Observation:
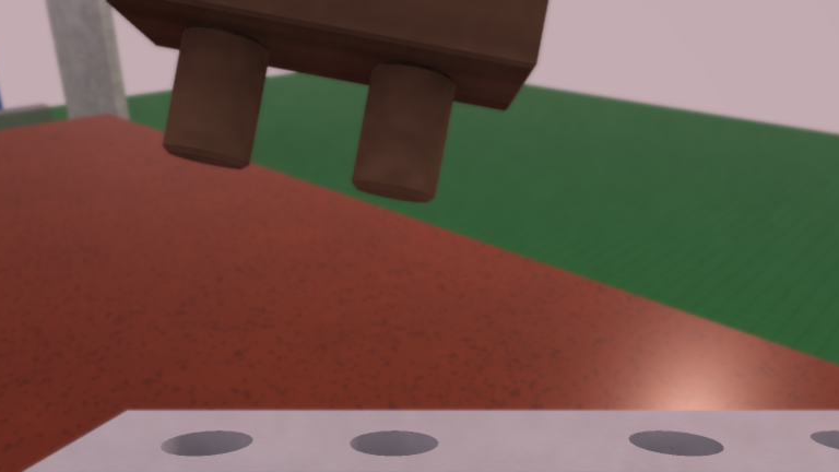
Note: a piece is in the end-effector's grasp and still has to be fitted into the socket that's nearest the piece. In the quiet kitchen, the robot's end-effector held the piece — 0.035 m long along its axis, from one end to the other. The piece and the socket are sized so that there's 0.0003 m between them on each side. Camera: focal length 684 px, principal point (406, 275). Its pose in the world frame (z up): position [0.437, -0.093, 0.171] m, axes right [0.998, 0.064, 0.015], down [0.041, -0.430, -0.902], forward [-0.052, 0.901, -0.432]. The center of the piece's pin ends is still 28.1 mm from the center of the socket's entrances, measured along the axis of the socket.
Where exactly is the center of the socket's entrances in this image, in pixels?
(300, 442)
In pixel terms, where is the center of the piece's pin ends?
(299, 178)
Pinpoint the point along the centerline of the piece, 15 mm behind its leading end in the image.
(324, 37)
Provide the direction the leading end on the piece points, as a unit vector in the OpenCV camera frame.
[-0.18, 0.98, 0.01]
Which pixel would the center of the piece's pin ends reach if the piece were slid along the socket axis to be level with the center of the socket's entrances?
(300, 442)
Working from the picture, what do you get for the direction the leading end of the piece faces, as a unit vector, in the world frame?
[-0.14, -0.42, -0.89]
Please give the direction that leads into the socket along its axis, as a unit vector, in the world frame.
[0.04, -0.39, -0.92]
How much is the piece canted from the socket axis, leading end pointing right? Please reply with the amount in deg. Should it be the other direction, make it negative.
-11
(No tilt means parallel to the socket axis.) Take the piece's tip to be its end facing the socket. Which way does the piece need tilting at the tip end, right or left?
Right
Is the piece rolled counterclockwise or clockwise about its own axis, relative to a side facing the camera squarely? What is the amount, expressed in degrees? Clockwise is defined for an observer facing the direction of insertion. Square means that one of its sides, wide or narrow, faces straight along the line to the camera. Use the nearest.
Clockwise, 10 degrees
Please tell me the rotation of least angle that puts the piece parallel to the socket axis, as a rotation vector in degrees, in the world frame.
[2, -10, 4]
